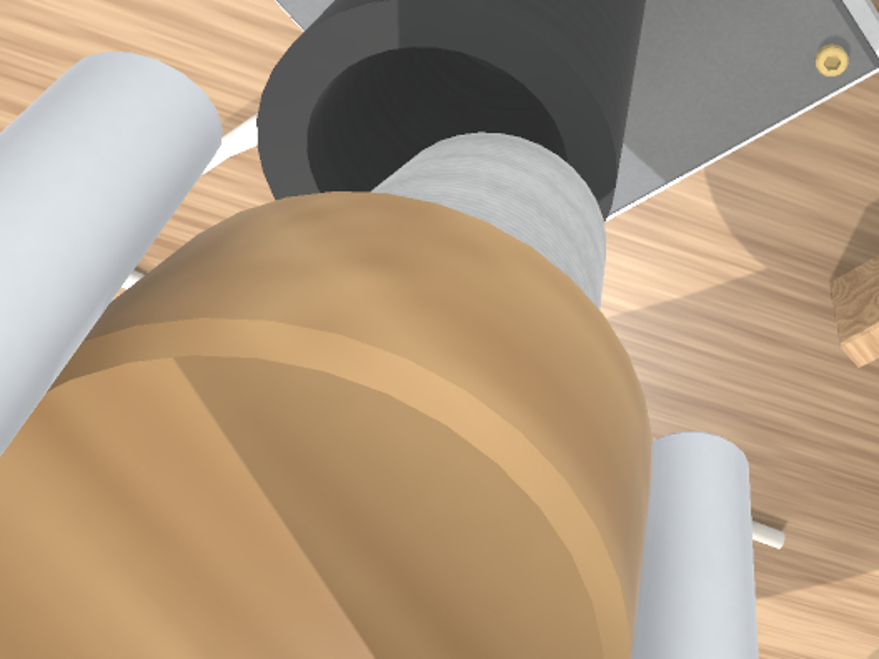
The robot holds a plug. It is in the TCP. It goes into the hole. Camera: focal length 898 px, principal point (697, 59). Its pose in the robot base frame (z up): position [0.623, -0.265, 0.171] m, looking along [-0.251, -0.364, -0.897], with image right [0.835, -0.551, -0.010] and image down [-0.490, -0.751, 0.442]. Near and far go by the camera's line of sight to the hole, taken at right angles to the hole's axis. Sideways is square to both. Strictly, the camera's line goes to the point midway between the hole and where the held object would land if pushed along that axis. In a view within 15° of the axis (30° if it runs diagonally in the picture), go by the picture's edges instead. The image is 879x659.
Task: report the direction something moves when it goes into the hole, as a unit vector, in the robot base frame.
[0.00, 0.00, -1.00]
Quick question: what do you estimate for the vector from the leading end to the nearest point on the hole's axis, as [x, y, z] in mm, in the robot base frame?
[-1.9, 6.8, 0.0]
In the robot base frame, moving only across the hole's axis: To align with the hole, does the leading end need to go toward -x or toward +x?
-x
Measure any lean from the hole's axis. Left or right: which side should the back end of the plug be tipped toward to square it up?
Right
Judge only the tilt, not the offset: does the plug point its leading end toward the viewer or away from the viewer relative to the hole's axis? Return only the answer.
Away
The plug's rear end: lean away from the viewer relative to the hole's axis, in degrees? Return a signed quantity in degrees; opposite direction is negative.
-10
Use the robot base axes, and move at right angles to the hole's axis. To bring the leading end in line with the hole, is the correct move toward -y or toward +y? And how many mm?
7 mm +y
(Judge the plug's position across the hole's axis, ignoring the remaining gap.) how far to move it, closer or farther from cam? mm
closer, 2 mm
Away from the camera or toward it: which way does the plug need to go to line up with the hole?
toward
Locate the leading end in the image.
(492, 240)
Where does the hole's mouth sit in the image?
(438, 164)
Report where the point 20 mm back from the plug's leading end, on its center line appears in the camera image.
(414, 381)
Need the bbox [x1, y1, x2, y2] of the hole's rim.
[307, 47, 568, 267]
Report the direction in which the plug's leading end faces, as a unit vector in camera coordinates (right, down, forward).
[0.03, -0.25, 0.97]
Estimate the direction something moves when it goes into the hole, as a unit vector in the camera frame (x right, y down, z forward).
[0.01, -0.44, 0.90]
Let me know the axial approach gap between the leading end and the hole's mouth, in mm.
5
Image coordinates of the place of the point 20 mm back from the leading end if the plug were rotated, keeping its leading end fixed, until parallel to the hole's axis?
(426, 431)
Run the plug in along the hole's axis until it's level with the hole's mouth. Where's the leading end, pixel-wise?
(504, 207)
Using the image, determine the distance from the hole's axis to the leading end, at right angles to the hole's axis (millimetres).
7
